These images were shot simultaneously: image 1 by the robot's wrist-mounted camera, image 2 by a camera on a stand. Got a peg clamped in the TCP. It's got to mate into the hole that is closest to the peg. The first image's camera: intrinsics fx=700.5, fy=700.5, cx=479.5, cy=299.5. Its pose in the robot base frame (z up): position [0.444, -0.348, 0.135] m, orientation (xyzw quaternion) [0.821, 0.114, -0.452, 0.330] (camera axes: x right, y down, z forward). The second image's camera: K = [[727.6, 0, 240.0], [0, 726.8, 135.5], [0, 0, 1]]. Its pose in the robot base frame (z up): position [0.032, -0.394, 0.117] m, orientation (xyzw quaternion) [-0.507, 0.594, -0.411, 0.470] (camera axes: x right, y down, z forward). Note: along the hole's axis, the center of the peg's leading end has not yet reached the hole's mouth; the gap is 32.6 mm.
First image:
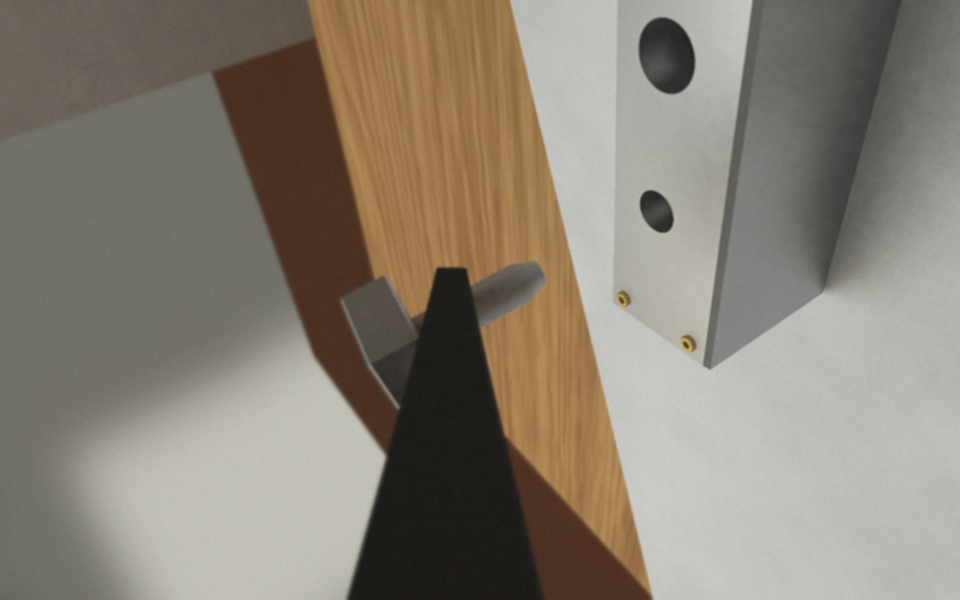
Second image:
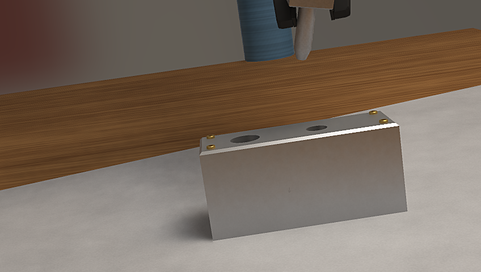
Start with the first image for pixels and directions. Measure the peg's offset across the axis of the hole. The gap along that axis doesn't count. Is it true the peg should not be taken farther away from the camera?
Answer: No

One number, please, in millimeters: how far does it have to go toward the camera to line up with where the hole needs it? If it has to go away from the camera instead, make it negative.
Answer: -3.4 mm

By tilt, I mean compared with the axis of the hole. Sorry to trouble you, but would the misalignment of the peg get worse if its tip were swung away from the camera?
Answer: No

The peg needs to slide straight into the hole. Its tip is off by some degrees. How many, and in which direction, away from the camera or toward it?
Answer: 17 degrees, toward the camera.
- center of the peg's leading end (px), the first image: (540, 271)
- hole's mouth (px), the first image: (656, 211)
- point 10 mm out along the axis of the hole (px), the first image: (621, 230)
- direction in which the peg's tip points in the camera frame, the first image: [0.87, -0.48, 0.08]
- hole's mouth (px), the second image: (316, 128)
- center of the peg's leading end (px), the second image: (301, 58)
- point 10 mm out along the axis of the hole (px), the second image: (313, 107)
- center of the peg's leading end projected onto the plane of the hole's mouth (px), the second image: (309, 128)
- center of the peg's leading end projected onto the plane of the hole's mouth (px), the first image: (664, 204)

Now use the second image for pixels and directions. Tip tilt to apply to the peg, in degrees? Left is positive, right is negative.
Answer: -14°

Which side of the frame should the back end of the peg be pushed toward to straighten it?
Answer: Left
